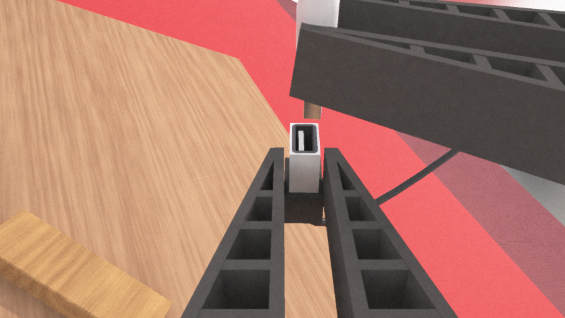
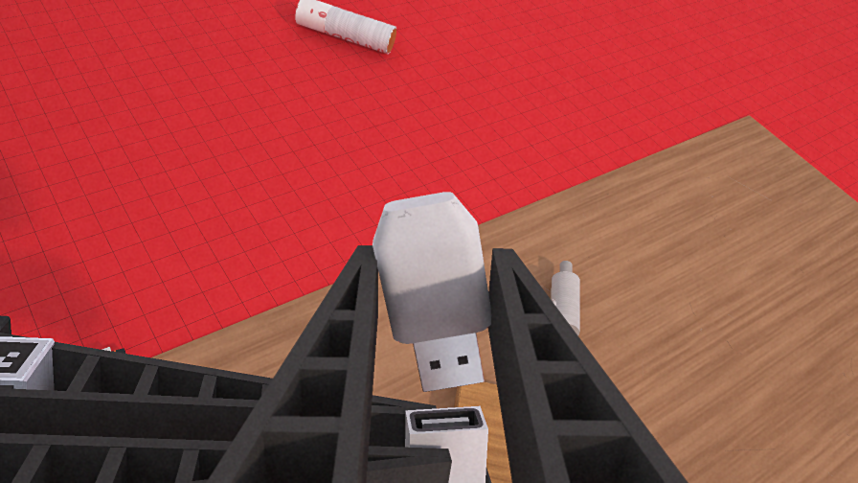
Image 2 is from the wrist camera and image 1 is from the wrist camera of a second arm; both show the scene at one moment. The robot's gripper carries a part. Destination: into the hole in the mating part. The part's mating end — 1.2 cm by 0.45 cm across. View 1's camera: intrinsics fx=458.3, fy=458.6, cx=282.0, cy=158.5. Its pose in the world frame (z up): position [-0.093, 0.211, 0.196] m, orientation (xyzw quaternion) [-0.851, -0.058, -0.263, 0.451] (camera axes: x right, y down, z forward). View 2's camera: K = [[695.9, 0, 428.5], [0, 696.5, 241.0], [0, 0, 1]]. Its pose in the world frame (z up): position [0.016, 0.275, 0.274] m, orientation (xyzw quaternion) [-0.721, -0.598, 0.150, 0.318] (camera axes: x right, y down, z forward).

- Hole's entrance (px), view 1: (304, 138)
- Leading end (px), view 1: (313, 104)
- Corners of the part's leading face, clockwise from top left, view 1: (307, 89), (323, 90), (320, 120), (303, 119)
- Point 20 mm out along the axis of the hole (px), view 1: (306, 71)
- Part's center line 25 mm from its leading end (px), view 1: (318, 19)
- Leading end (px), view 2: (453, 381)
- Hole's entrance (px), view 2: (446, 419)
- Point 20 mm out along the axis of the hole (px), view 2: (449, 331)
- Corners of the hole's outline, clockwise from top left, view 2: (413, 414), (474, 410), (479, 425), (416, 429)
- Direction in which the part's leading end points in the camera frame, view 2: [0.17, 0.92, 0.36]
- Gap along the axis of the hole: 10 mm
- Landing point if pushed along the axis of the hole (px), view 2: (451, 425)
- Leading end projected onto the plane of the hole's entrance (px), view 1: (312, 136)
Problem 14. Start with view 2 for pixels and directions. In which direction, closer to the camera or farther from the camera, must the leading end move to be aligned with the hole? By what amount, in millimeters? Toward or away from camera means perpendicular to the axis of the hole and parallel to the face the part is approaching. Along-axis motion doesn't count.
Farther, 2 mm
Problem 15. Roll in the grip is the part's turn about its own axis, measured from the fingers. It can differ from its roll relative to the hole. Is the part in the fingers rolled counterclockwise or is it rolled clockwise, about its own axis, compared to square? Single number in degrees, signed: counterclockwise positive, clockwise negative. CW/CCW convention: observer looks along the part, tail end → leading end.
0
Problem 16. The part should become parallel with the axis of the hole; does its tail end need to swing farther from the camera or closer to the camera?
Farther
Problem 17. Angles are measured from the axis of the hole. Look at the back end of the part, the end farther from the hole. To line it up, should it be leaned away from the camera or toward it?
Away
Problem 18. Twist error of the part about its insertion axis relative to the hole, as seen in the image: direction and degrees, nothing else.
clockwise 6°
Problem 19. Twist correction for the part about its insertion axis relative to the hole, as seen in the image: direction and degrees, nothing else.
counterclockwise 6°
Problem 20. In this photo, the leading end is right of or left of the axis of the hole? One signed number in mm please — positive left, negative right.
-1
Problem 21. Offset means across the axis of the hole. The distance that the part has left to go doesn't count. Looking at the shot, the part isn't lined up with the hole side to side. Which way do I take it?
Left
